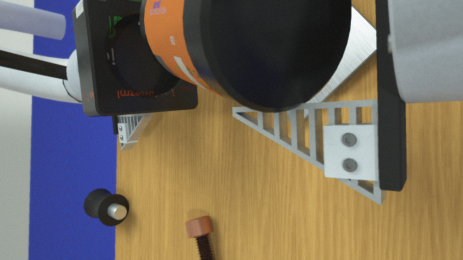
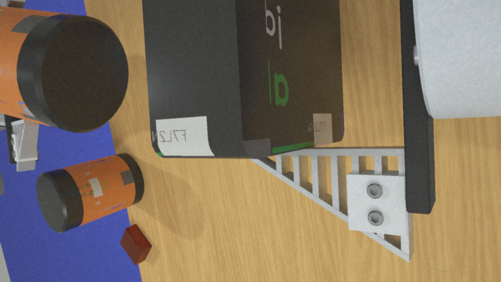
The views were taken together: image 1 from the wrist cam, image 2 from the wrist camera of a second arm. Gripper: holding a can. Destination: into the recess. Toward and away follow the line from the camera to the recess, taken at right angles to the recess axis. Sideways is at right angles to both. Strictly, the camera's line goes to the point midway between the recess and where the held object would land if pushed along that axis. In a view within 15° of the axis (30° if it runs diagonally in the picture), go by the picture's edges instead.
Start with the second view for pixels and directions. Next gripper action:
Swing the can's rear end 16° toward the bottom of the picture and 7° further from the camera, pivoting on its leading end. Move the can 9 mm further from the camera. Then push it straight in.
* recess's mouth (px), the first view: (149, 54)
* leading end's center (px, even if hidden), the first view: (194, 24)
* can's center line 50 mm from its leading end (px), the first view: (240, 24)
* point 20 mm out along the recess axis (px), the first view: (162, 49)
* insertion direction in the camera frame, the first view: [-0.62, -0.02, 0.79]
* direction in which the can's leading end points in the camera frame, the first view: [-0.46, -0.28, 0.85]
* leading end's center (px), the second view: (91, 77)
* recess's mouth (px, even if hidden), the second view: (224, 49)
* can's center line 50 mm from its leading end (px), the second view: (20, 63)
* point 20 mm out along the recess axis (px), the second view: (186, 57)
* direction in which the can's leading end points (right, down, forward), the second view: [0.92, 0.21, -0.34]
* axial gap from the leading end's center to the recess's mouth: 75 mm
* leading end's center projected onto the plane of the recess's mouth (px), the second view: (210, 53)
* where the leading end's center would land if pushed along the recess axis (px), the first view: (137, 50)
